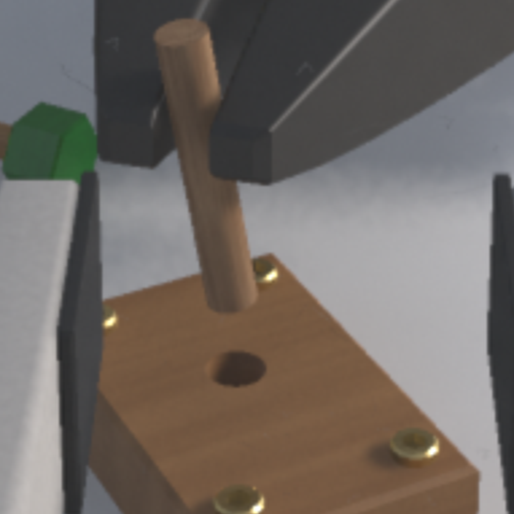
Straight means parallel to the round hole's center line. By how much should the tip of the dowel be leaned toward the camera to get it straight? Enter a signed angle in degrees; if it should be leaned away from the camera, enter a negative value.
2°
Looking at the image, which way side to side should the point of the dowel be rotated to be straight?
Left
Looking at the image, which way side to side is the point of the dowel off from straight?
Right
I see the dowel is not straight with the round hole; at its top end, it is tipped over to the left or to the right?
It is tipped to the left.
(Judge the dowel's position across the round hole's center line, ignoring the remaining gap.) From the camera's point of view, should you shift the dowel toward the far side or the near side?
The far side
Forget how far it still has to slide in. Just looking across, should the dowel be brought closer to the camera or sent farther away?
farther away
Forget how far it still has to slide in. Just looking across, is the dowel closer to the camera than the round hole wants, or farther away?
closer
